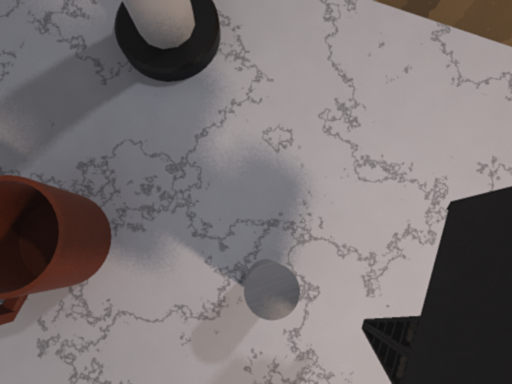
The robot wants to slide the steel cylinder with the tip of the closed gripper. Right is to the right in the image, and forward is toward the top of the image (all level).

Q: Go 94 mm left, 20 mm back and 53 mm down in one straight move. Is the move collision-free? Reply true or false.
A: true
